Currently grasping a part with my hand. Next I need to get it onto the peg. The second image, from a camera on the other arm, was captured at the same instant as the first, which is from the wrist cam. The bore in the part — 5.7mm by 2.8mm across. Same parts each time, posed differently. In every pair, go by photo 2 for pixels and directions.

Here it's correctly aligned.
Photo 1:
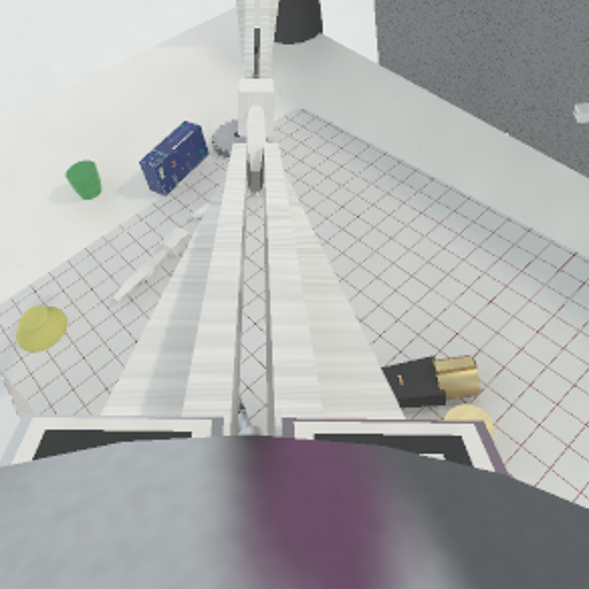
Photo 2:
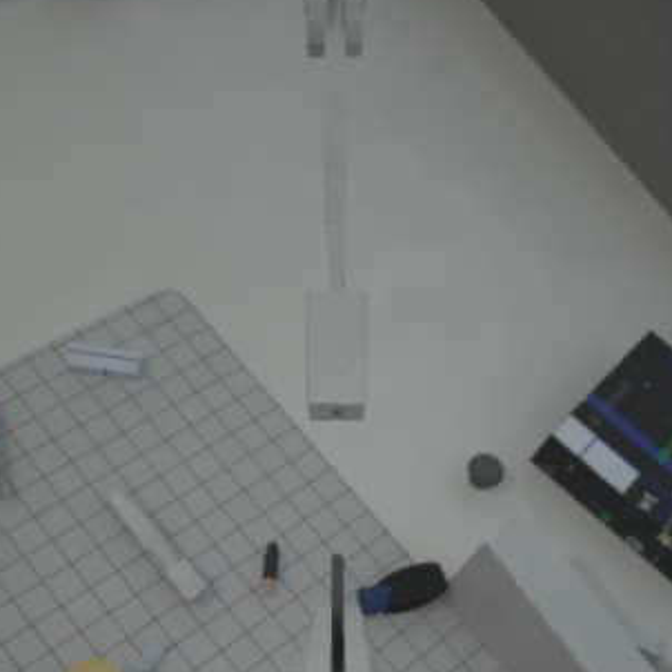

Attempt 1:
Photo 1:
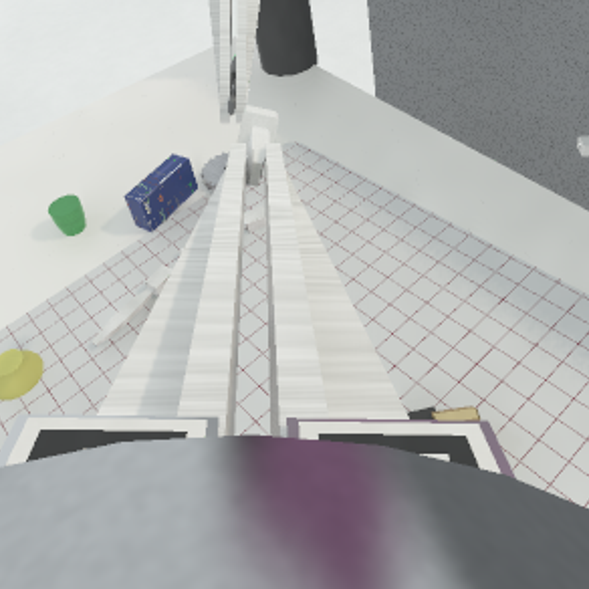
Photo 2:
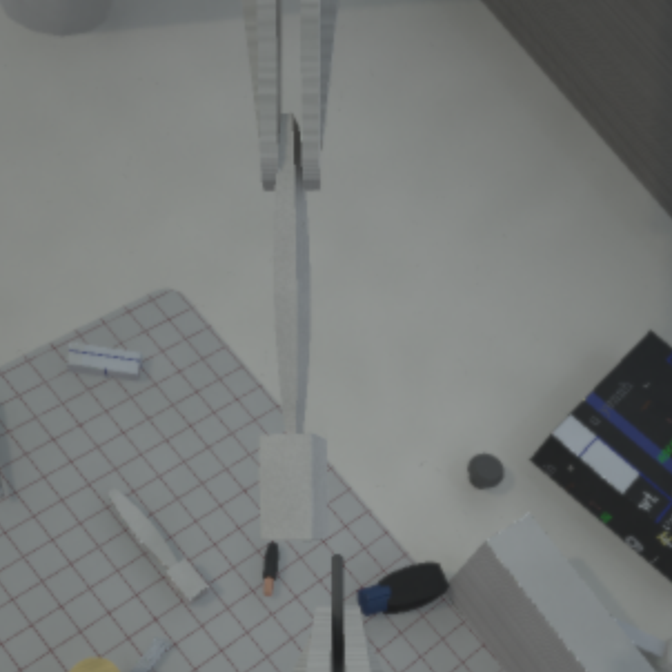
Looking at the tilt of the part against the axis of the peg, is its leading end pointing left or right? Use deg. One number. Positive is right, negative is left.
0

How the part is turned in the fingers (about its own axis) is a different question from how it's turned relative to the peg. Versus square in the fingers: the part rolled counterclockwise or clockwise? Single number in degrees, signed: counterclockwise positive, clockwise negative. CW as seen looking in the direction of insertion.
-12

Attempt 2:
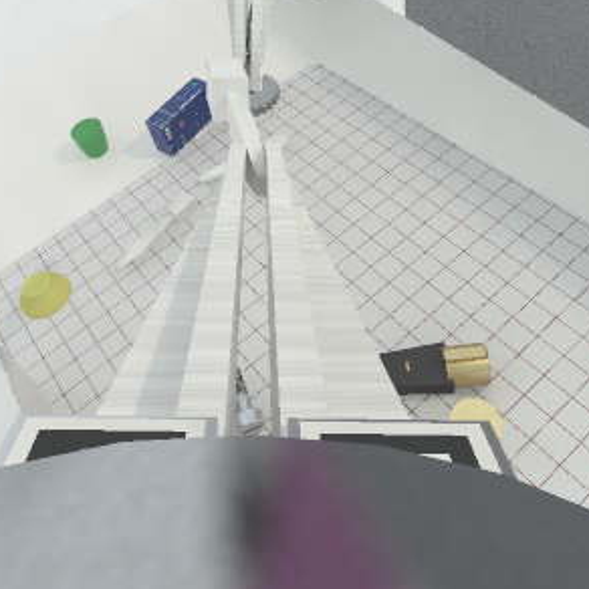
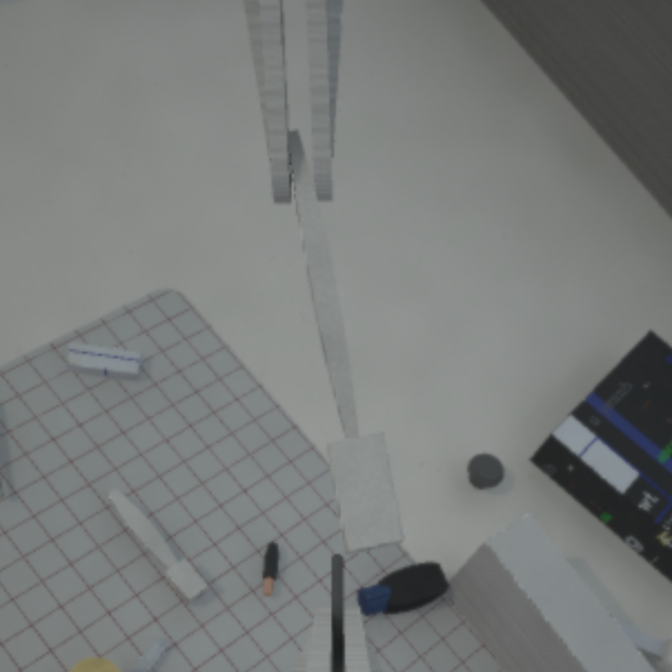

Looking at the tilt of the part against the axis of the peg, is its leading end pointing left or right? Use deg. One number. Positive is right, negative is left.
11

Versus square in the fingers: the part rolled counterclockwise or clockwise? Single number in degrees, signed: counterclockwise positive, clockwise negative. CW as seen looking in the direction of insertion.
0

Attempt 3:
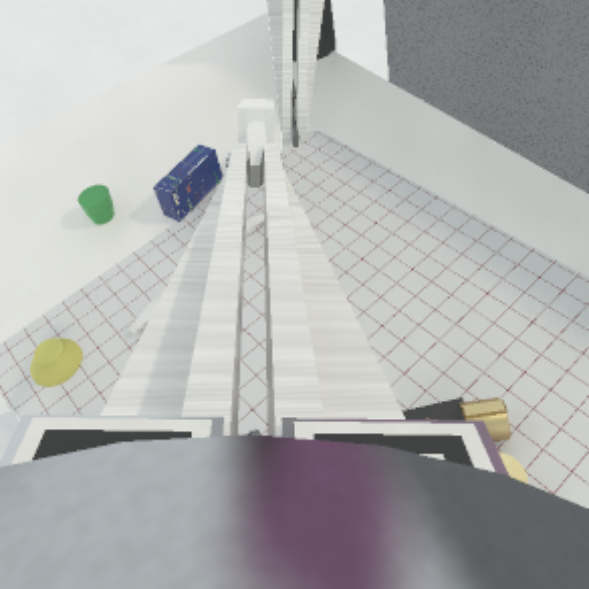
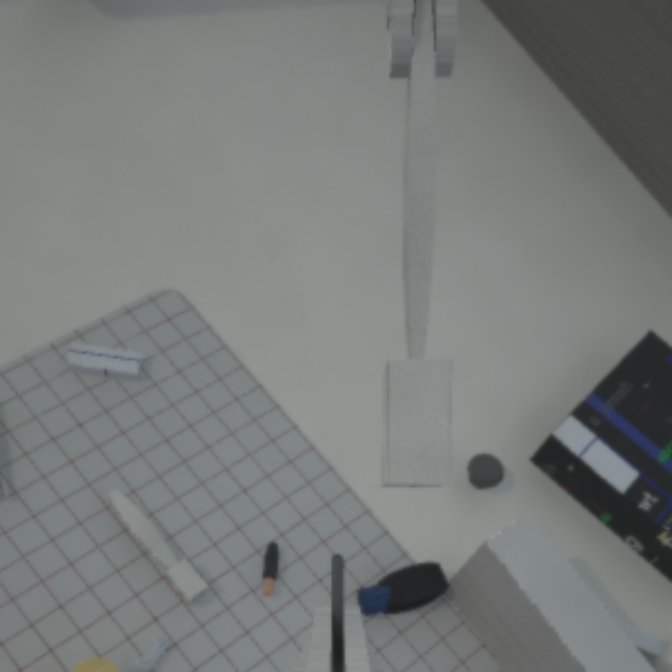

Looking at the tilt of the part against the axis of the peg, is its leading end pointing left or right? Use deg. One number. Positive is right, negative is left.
-1

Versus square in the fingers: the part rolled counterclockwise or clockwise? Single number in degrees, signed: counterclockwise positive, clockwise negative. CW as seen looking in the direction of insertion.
0

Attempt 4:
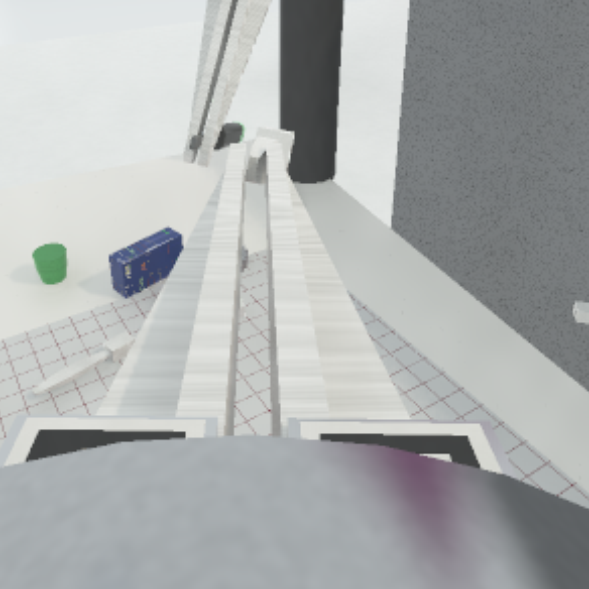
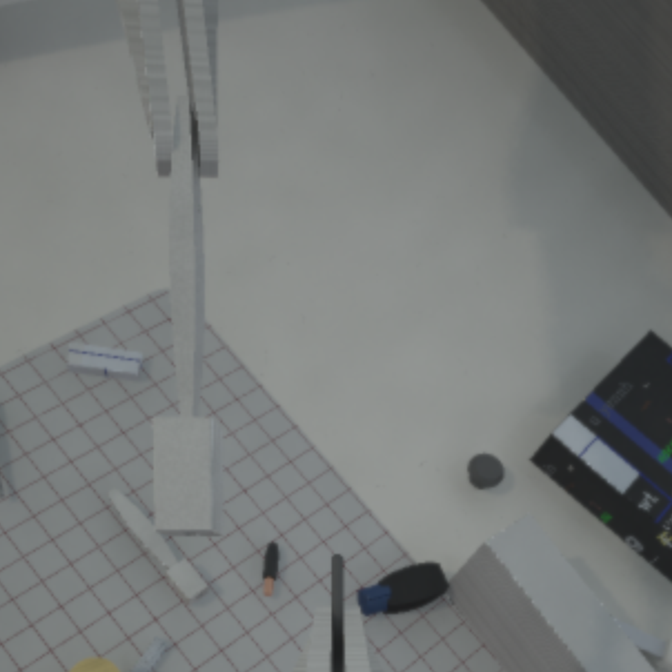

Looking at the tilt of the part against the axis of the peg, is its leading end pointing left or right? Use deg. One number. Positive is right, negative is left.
0

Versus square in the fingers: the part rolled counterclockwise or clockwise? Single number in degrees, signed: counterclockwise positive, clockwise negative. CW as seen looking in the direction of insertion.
-11

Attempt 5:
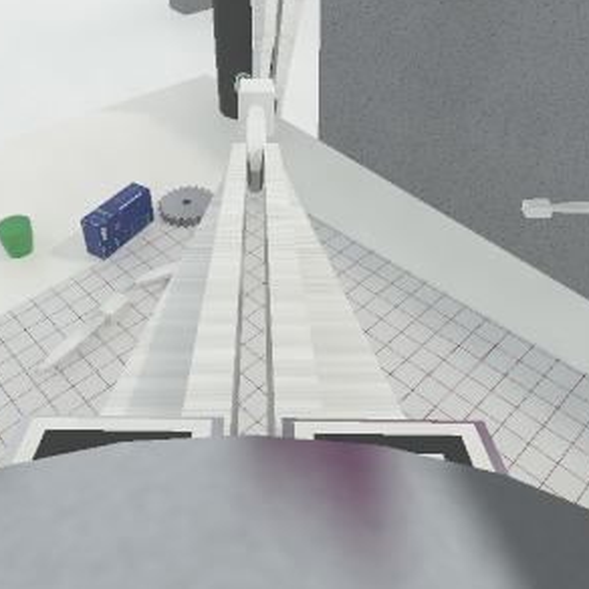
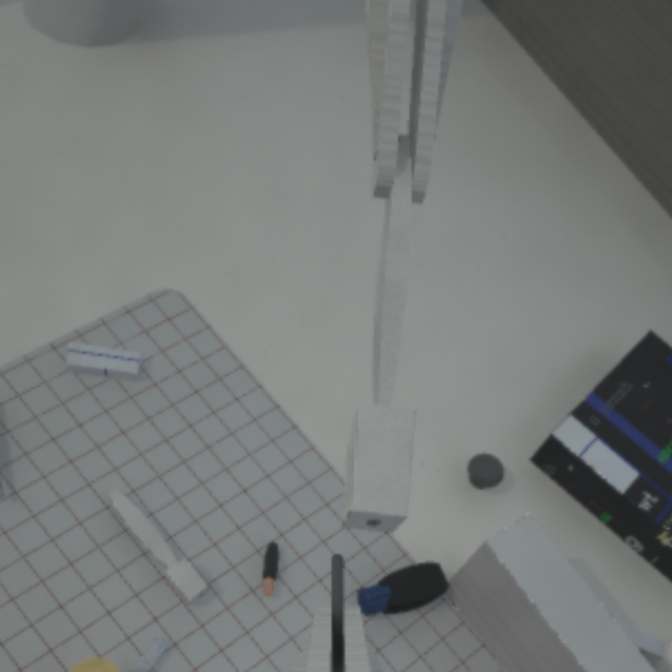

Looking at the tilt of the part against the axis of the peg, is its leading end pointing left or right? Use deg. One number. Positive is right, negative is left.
-5

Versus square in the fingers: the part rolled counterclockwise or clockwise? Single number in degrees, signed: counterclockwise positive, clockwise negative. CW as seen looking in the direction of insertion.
0
